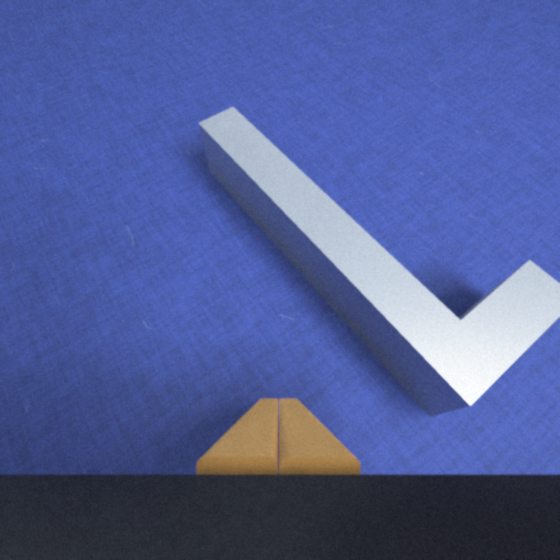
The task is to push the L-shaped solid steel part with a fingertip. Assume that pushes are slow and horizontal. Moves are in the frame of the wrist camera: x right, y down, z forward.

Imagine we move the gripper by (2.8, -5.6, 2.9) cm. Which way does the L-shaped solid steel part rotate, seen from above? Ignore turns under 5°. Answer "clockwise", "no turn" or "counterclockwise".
no turn

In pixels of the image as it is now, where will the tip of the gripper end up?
(349, 244)
